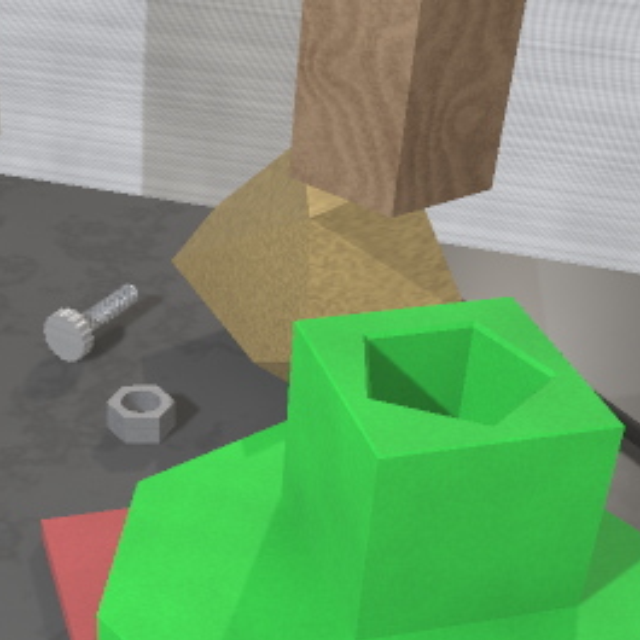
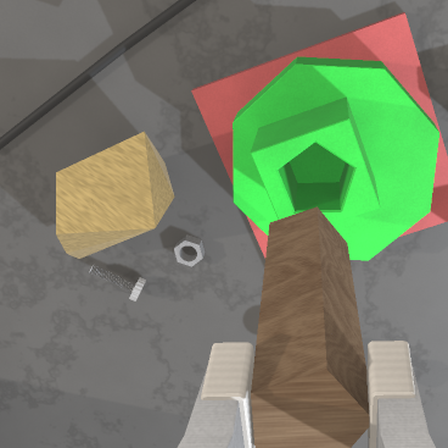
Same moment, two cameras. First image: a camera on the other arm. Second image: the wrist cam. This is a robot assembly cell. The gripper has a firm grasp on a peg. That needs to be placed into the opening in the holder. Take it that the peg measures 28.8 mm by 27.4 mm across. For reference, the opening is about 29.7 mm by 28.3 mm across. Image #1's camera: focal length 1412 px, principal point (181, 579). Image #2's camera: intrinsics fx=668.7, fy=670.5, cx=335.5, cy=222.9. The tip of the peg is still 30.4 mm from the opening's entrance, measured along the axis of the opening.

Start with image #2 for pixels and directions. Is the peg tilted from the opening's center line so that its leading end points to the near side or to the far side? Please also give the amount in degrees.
1° to the far side
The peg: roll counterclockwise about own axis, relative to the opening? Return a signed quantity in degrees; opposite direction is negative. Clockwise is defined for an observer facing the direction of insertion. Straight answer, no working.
-19
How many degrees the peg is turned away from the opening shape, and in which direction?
19° clockwise
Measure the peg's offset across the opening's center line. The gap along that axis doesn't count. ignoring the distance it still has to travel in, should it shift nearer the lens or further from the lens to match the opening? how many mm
nearer the lens, 13 mm
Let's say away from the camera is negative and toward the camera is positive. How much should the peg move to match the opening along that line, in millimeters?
+13 mm
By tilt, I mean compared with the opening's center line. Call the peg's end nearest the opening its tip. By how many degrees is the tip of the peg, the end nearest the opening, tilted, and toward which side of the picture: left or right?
2° to the left
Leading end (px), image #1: (388, 168)
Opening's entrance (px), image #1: (451, 369)
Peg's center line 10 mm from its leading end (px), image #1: (397, 101)
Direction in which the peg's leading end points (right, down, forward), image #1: [-0.02, 0.75, 0.67]
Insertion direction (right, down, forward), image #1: [-0.01, 0.77, 0.64]
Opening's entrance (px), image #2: (316, 181)
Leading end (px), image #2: (305, 244)
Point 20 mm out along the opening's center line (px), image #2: (315, 200)
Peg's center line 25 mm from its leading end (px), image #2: (305, 277)
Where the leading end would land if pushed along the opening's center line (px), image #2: (307, 211)
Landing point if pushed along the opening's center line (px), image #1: (368, 351)
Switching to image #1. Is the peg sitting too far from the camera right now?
Yes
